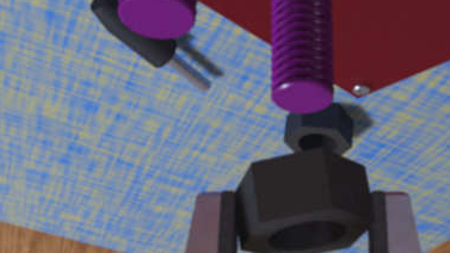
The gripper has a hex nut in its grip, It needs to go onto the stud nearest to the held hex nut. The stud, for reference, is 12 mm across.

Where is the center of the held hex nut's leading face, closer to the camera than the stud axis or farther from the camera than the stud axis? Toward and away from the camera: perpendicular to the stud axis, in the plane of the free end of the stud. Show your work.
Leading end at (298, 178), stud at (302, 99)
Gap along the axis ≈ 19.8 mm
Pushed straight on, it lands at (297, 72)
Its miss has a component of 27.0 px closer to the camera
Scale that way ≈ 2.86 px/mm
Offset = 27.0 / 2.86 = 9.4 mm
Answer: closer

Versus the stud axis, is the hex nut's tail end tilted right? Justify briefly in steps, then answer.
Leading end at (298, 178)
10 mm back along its center line: (307, 235)
If it were straight, that would be at (298, 236)
The difference has a component of 8.8 px right
At about 6.3 px/mm, that's 8.8 / 6.3 = 1.4 mm
Its tail end leans asin(1.4 / 10) = 8° that way, so its leading end points left
Answer: yes

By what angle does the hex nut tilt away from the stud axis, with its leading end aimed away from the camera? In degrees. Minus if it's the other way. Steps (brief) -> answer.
If it were straight, the hex nut would be seen about 67° from end-on
It's seen about 65° from end-on
Its tail end leans 67 - 65 = 2° closer to the camera, so its leading end points farther from the camera
Answer: +2

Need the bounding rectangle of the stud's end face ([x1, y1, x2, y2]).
[271, 83, 333, 114]

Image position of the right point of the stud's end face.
(333, 99)

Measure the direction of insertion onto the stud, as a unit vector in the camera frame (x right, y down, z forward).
[-0.01, -0.95, 0.32]

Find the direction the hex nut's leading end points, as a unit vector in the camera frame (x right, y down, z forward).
[-0.15, -0.92, 0.36]

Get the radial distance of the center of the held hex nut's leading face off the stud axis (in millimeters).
9.5
